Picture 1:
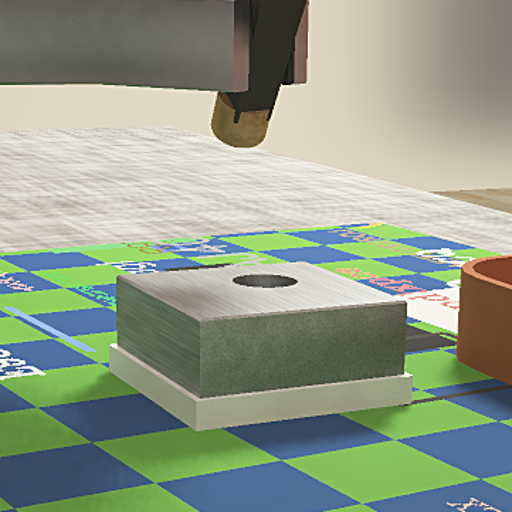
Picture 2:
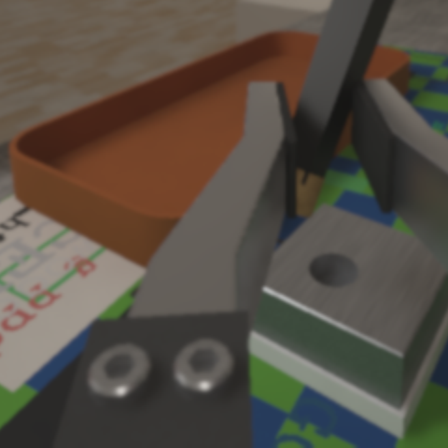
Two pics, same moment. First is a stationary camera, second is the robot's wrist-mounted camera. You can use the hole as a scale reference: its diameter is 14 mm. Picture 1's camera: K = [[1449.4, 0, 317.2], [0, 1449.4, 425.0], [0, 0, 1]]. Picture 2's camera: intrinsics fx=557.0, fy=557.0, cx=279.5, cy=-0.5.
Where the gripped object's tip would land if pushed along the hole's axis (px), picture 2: (286, 311)
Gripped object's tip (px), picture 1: (237, 130)
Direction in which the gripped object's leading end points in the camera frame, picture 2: [-0.36, 0.90, -0.23]
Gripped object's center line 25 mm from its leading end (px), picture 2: (323, 111)
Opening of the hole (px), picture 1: (265, 280)
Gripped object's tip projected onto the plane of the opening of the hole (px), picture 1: (236, 262)
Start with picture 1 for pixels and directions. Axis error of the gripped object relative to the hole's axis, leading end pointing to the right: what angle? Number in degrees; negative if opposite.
-10
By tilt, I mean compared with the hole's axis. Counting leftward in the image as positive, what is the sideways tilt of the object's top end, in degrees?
-10°
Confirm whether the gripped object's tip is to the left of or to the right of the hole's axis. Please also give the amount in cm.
0.64 cm left
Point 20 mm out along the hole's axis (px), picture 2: (335, 206)
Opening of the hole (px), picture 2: (333, 269)
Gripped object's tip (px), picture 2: (287, 208)
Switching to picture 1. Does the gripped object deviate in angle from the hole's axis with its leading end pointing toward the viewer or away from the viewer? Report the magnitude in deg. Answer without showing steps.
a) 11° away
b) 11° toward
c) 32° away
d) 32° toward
c
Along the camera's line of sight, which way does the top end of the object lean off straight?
Toward the camera
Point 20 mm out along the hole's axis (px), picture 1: (266, 186)
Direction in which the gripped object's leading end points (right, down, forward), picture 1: [-0.22, 0.63, 0.74]
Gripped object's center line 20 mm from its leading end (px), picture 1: (255, 56)
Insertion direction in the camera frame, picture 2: [0.00, 0.98, 0.22]
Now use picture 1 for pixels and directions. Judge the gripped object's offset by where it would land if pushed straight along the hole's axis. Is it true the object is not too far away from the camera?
No
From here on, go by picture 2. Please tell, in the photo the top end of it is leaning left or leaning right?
right
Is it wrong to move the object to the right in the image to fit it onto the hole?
No
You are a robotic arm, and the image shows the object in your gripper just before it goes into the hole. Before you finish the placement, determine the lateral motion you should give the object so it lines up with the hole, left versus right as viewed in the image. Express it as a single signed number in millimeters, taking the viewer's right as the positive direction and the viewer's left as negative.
+12.3 mm
